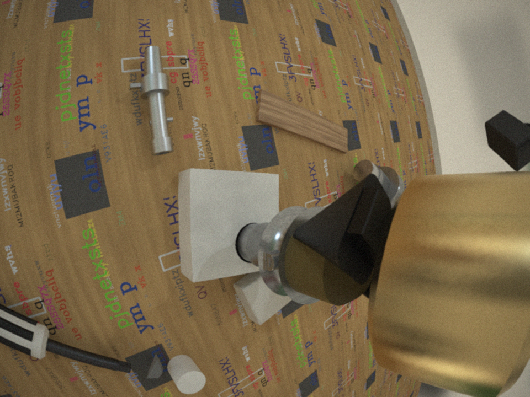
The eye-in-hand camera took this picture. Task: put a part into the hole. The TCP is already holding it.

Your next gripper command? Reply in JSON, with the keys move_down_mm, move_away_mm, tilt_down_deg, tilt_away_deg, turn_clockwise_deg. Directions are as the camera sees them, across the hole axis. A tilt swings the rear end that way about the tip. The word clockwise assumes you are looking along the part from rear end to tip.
{"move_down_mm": 0.5, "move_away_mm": -0.2, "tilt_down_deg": 0, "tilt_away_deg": 0, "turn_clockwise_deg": 0}
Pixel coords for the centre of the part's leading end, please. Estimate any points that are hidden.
(253, 242)
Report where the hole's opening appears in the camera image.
(253, 243)
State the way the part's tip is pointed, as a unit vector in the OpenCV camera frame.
[-0.60, 0.00, 0.80]
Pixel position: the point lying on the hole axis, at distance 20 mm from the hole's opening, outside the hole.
(268, 246)
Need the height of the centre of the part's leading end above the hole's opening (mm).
0
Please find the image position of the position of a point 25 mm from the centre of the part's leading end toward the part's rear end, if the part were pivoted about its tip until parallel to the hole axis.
(273, 247)
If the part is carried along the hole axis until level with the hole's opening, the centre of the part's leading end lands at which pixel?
(253, 242)
